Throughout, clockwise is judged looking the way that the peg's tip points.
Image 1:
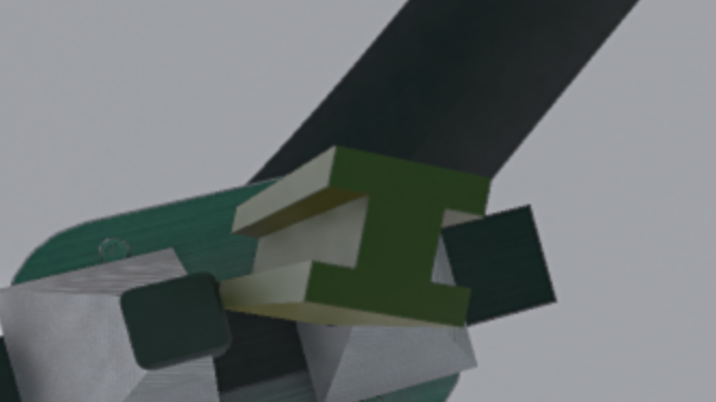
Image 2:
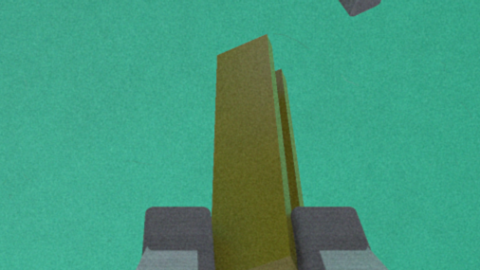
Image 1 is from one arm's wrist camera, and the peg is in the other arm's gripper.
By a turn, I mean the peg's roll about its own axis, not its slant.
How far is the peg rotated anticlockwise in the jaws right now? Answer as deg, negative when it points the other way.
26
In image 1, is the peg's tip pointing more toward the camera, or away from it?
toward
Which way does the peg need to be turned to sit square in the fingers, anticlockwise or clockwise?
clockwise
